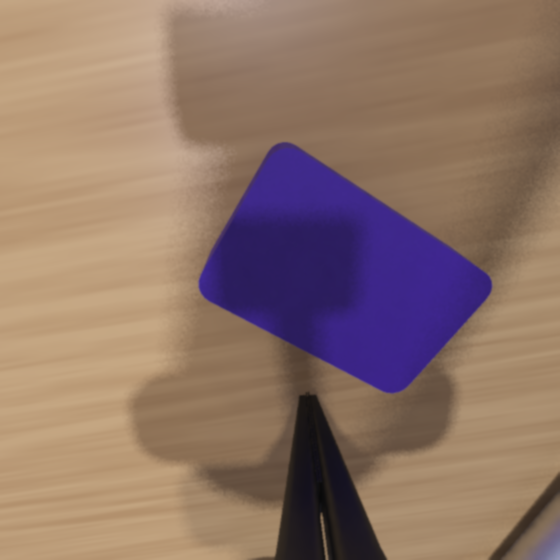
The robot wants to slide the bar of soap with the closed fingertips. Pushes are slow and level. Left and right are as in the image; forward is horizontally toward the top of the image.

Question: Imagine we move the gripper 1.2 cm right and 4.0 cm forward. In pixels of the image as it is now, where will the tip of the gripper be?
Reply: [345, 316]

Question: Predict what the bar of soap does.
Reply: It slides, and turns counterclockwise by about 15° (seen from above).

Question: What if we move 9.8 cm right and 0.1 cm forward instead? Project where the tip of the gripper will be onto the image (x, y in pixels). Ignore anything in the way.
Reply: [555, 401]
